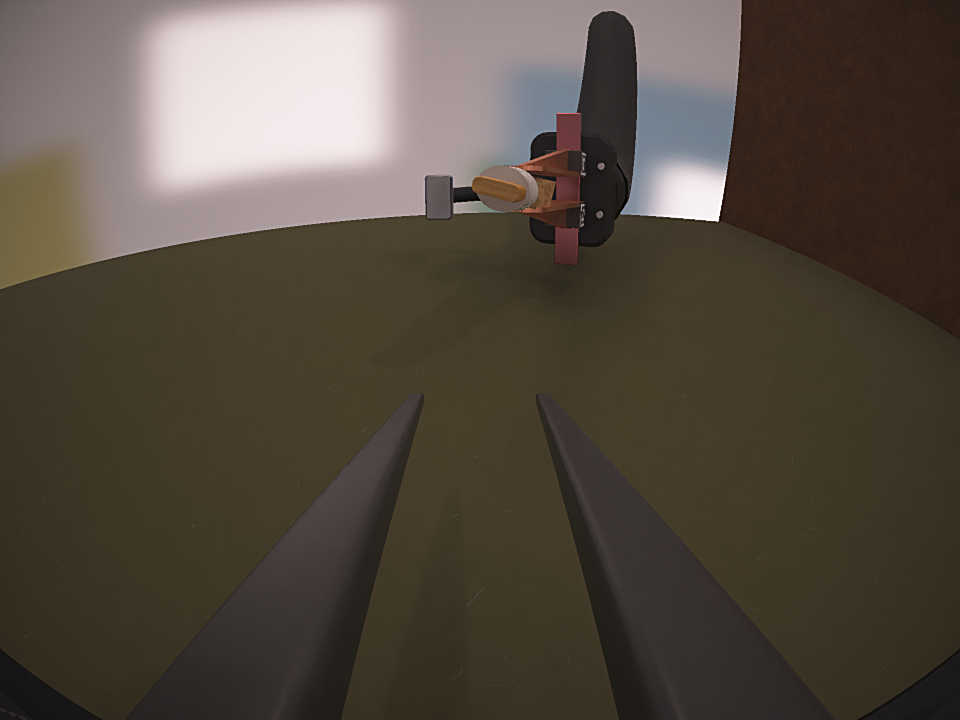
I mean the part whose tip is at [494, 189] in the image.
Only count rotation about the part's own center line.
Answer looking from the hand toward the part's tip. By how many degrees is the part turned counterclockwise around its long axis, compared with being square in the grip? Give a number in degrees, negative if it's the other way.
13
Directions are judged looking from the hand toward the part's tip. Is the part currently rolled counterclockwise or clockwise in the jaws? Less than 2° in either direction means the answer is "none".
Counterclockwise
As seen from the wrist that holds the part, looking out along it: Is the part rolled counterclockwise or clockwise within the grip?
Counterclockwise
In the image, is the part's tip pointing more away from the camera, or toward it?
Toward
